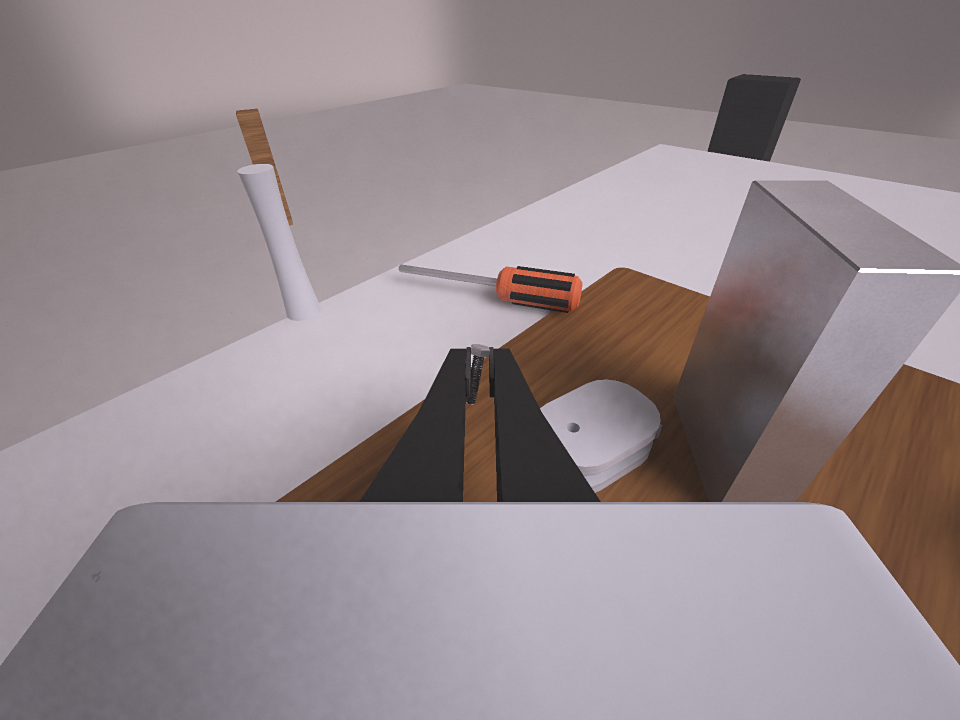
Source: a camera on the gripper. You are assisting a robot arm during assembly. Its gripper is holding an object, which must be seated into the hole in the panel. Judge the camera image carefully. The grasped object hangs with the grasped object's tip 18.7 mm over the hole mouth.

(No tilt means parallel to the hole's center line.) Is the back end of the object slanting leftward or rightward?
It slants rightward.
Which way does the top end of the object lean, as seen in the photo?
Right
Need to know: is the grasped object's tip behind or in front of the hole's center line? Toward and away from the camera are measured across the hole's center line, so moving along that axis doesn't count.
In front
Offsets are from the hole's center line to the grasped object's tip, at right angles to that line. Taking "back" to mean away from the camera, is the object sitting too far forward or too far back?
too far forward
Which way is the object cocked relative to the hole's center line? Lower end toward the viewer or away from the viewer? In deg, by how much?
26° toward
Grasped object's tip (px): (470,402)
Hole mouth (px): (573,427)
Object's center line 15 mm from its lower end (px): (477,361)
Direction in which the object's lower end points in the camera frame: [-0.18, 0.95, 0.26]
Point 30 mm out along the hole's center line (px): (583,368)
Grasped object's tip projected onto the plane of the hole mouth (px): (472,437)
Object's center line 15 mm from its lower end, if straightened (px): (468,370)
